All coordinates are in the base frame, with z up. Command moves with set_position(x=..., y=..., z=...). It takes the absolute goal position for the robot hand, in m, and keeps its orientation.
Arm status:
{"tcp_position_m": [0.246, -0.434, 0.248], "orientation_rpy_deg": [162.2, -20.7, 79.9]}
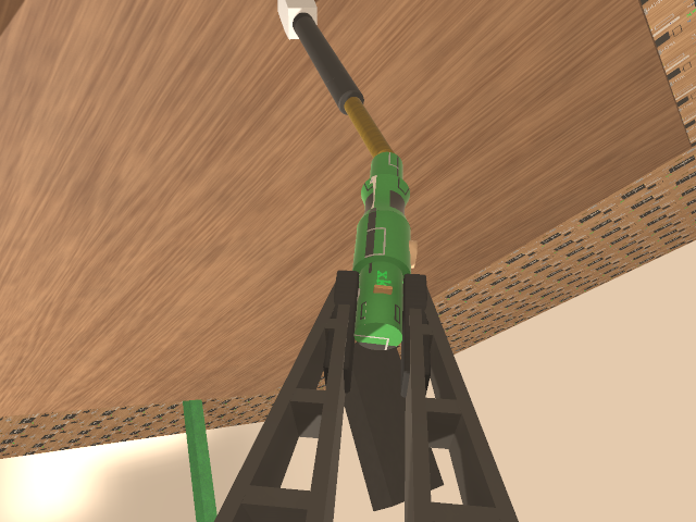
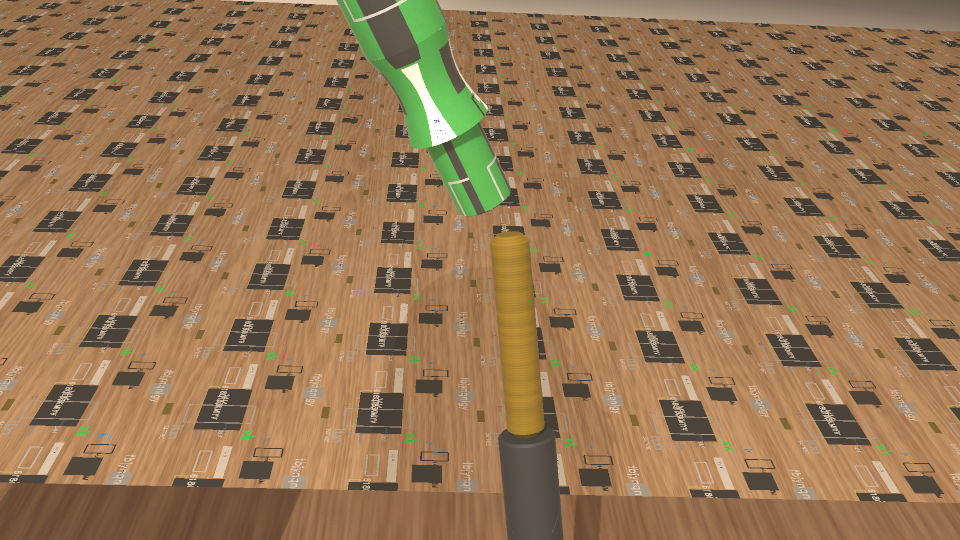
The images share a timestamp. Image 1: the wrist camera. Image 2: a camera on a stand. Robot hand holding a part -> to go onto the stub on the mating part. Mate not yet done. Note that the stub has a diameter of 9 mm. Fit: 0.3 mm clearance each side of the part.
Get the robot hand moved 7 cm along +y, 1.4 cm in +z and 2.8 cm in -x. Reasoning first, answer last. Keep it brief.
Now at [0.246, -0.434, 0.248]
Move by [-0.028, 0.070, 0.014]
x: 0.246 - 0.028 = 0.218
y: -0.434 + 0.070 = -0.364
z: 0.248 + 0.014 = 0.262
Answer: set_position(x=0.218, y=-0.364, z=0.262)

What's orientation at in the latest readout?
[162.2, -20.7, 79.9]
